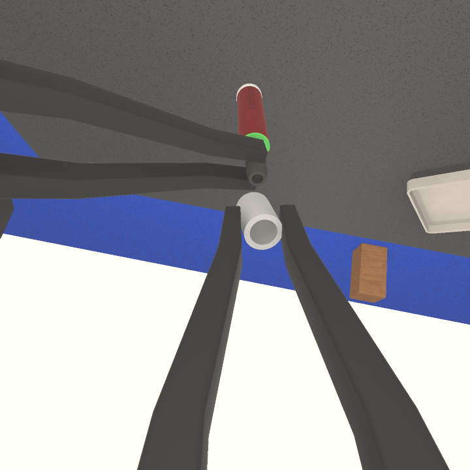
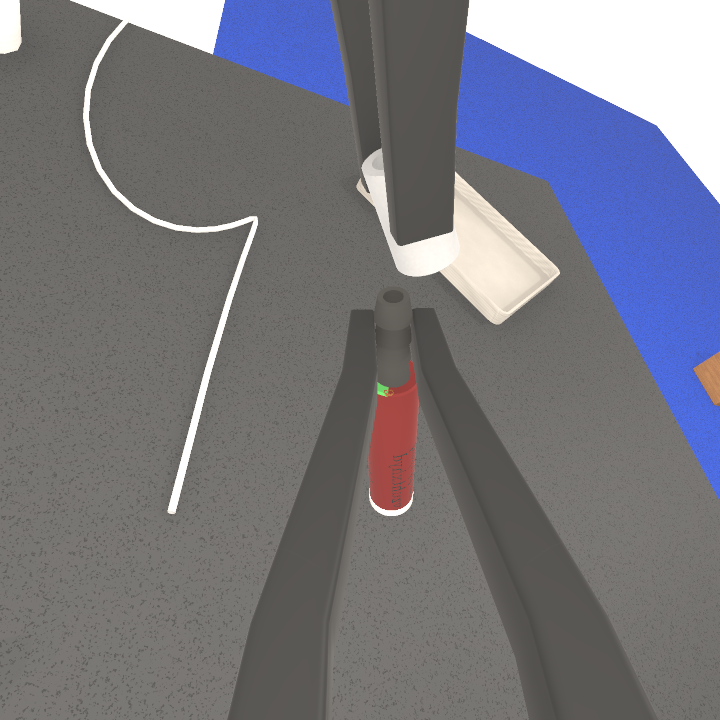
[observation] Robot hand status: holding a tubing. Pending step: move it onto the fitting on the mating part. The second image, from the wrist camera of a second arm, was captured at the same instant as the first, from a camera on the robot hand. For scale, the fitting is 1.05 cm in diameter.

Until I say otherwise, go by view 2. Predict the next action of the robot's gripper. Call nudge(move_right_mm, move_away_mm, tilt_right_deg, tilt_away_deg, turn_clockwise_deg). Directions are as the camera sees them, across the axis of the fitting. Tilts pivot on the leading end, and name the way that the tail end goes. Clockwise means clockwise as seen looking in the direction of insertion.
nudge(-7.9, -0.1, 17, -1, 0)
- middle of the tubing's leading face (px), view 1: [252, 208]
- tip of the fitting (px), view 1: [257, 178]
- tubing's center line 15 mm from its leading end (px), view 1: [258, 221]
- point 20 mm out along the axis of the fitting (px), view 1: [260, 205]
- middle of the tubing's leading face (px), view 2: [427, 256]
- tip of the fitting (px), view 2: [393, 296]
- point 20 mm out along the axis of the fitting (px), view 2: [394, 226]
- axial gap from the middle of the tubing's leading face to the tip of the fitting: 0.0122 m
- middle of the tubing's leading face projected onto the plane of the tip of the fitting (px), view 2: [424, 297]
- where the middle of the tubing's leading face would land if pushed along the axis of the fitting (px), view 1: [251, 192]
